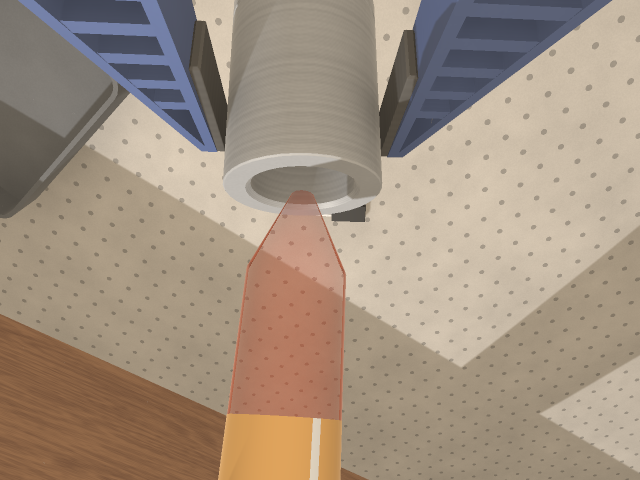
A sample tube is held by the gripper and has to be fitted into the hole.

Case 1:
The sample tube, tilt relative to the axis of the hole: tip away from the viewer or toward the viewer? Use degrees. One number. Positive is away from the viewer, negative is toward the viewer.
9
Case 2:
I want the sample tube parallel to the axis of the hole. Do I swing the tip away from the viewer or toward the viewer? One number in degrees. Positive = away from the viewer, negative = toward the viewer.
-9
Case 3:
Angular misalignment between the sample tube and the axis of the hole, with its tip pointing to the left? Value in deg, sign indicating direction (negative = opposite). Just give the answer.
-4
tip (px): (302, 196)
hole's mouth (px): (302, 190)
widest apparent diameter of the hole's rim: 105 px
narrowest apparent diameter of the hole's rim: 40 px
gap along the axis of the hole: 1.8 mm
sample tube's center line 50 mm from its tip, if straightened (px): (300, 406)
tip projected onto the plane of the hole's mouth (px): (302, 189)
